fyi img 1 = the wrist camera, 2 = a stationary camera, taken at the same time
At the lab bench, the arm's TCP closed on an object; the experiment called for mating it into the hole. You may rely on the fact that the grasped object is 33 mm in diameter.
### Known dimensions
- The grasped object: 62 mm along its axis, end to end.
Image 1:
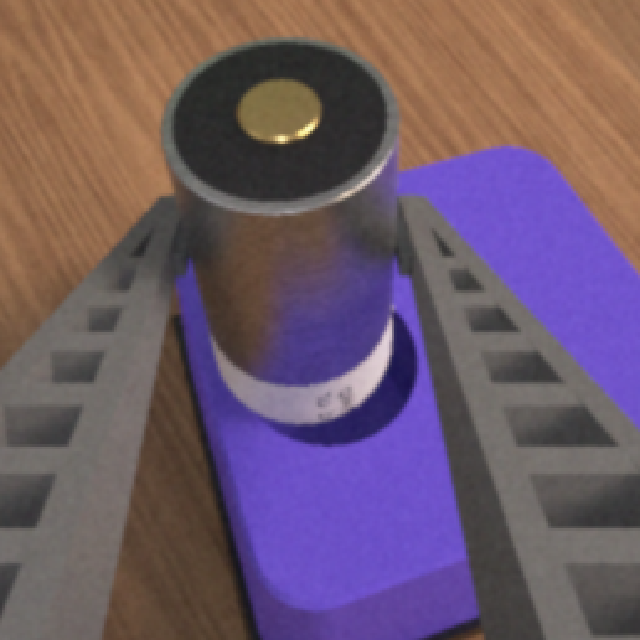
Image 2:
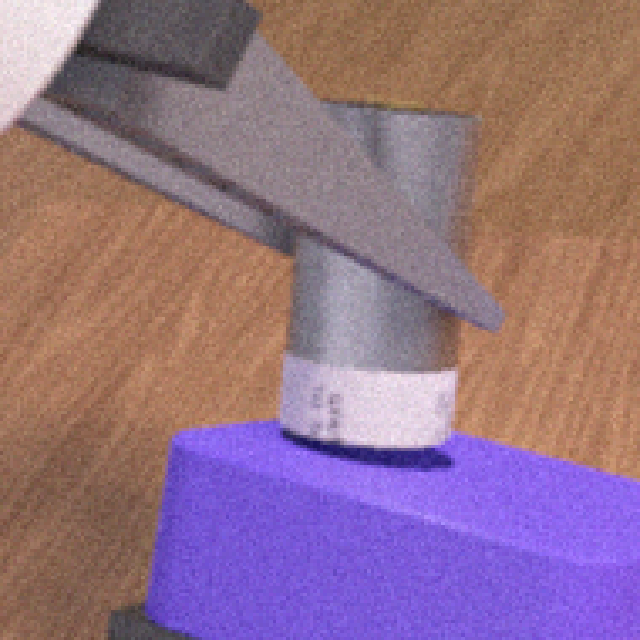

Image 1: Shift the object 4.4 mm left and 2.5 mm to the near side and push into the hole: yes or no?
No. That move goes the wrong way. Tilt the object's tail end 3° right and 4° to the far side, pivoting on its leading end. Shift the object 4.4 mm right and 2.5 mm to the near side. Then guide it straight in.
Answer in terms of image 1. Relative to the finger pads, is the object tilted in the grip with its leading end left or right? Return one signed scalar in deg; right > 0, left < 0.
3
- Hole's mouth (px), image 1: (326, 356)
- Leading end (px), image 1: (302, 336)
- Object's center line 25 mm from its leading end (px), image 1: (294, 261)
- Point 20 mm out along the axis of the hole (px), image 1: (327, 292)
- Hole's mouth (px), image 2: (367, 447)
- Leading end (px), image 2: (364, 429)
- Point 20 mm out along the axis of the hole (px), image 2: (385, 344)
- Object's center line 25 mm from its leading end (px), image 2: (376, 300)
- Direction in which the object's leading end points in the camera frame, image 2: [-0.10, 0.97, 0.23]
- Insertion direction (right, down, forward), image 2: [-0.18, 0.96, 0.22]
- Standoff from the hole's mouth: 2.4 mm
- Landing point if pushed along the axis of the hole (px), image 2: (362, 442)
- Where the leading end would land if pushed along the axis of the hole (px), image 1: (302, 344)
